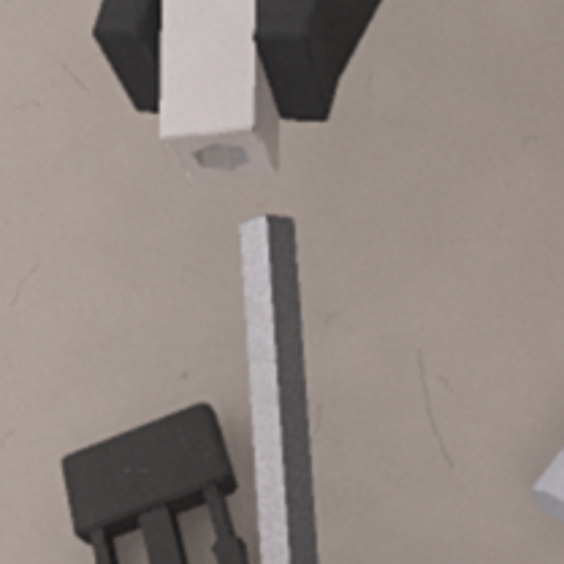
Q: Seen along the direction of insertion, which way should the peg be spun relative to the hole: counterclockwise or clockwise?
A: It should be spun counterclockwise.
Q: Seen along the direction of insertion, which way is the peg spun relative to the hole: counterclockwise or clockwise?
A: It's spun clockwise.
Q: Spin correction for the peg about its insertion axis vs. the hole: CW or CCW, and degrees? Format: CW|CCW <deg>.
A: CCW 9.5
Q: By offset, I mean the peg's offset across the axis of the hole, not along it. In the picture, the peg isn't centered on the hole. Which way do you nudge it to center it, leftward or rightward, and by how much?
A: Leftward, 6.5 mm
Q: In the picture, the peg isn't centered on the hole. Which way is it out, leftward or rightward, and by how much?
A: Rightward, 6.5 mm
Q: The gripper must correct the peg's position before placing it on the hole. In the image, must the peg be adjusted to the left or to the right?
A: To the left
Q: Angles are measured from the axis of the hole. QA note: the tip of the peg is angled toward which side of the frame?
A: Left
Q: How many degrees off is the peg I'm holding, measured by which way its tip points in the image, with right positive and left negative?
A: -4.3°
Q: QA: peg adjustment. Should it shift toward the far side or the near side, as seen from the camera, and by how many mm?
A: Far side, 5.9 mm
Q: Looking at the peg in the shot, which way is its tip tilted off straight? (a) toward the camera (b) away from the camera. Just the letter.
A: b
